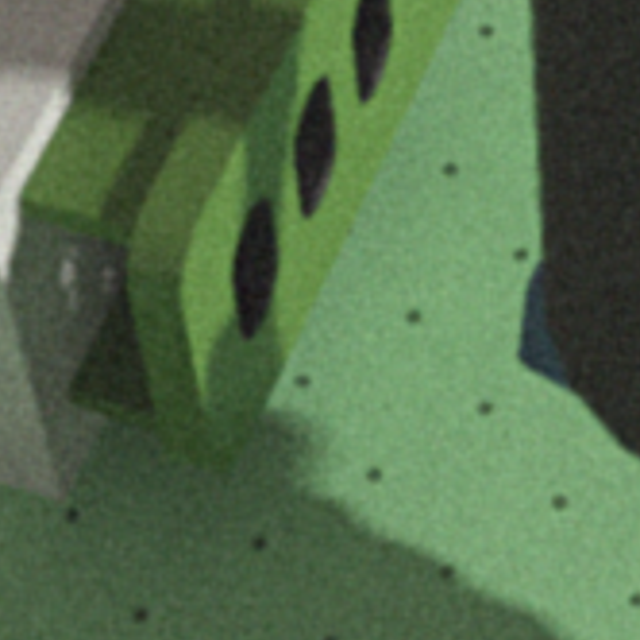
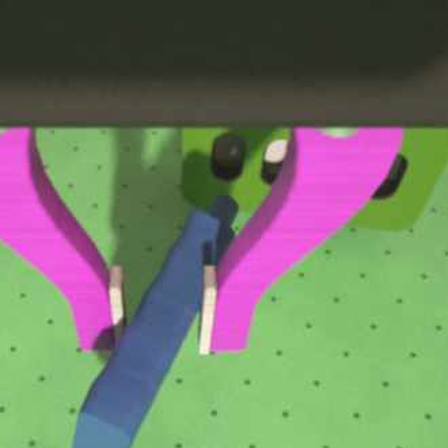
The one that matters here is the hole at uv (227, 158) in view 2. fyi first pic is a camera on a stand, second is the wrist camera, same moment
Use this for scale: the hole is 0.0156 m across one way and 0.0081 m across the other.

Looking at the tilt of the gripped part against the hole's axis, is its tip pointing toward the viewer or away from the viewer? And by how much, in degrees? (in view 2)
1 degree toward
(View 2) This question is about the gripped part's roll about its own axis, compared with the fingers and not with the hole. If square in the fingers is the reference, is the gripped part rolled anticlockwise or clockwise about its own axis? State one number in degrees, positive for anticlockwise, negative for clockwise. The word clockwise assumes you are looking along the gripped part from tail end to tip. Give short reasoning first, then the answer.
Across its tip, its midline runs from (210, 208) to (234, 220)
Square in the fingers, that would run from (210, 210) to (234, 218)
So it's rolled about 12° clockwise
Final answer: -12
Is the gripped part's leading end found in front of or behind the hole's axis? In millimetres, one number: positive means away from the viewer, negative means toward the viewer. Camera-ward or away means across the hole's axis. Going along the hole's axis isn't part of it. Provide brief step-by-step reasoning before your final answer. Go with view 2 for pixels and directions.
View 2: tip at (222, 214), hole at (227, 158)
View 1: tip at (540, 302), hole at (255, 268)
Let g be the gap along the axis, d the offset away from view 2's camera, and s the offset to the right in view 2
s ≈ 1.2 mm
In view 2 it looks 13.2 mm out along the axis: 0.65 g + 0.76 d = 13.2
In view 1 it looks 24.7 mm out along the axis: 0.96 g + 0.24 d + 0.16 s = 24.7
Solving: g = 26.9 mm, d = -5.7 mm
Final answer: -5.7
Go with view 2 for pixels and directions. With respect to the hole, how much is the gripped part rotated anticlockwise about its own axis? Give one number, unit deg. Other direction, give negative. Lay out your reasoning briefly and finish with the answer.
Across its tip, its midline runs from (210, 208) to (234, 220)
Matched to the hole, that would run from (210, 210) to (234, 218)
So it's rolled about 12° clockwise
Final answer: -12
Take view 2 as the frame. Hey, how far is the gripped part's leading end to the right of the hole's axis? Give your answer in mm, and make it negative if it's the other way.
1.2
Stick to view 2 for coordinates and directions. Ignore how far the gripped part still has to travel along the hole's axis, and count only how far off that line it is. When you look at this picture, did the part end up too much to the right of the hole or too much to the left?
right
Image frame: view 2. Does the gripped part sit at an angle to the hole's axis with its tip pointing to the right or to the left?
right
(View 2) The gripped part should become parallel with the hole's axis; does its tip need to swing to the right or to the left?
left
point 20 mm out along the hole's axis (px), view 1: (462, 329)
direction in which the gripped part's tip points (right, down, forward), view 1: [-0.85, -0.43, 0.30]
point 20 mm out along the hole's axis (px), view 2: (218, 209)
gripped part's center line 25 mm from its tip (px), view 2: (182, 289)
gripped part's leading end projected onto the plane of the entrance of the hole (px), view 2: (234, 141)
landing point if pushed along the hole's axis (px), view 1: (255, 219)
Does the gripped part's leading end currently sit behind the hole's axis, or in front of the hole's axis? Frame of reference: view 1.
in front
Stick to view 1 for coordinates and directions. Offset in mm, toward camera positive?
4.2 mm
